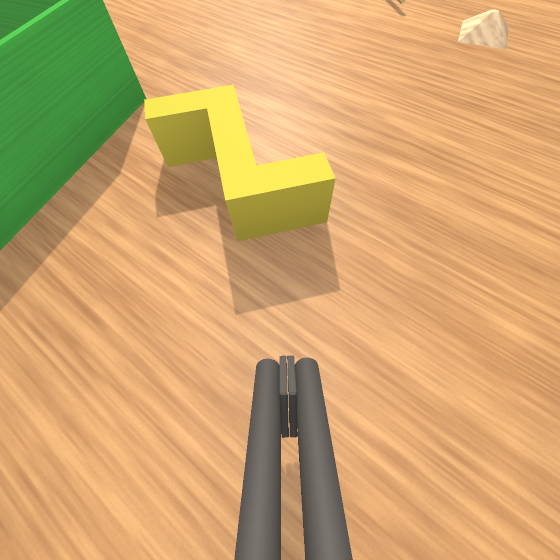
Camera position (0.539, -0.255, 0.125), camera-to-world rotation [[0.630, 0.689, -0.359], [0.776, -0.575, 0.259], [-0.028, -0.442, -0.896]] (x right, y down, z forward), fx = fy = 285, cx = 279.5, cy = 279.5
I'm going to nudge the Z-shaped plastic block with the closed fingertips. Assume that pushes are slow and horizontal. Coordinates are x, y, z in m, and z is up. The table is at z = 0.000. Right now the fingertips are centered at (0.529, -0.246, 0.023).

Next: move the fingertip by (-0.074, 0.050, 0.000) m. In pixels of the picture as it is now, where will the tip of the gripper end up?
(269, 181)

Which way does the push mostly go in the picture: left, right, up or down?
up

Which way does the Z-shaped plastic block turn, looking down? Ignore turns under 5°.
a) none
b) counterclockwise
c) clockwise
b
